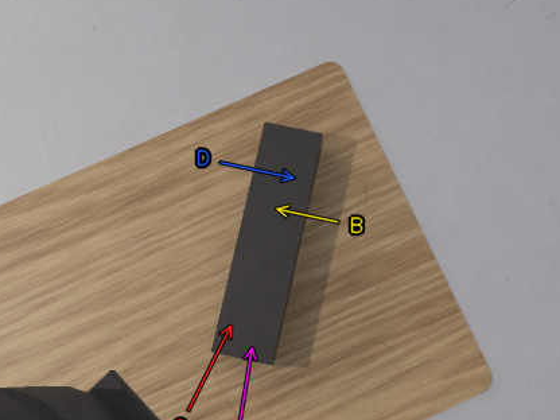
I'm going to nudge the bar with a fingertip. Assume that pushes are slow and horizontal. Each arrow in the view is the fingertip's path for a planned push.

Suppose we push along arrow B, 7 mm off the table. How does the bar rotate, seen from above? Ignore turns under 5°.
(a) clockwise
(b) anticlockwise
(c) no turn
b
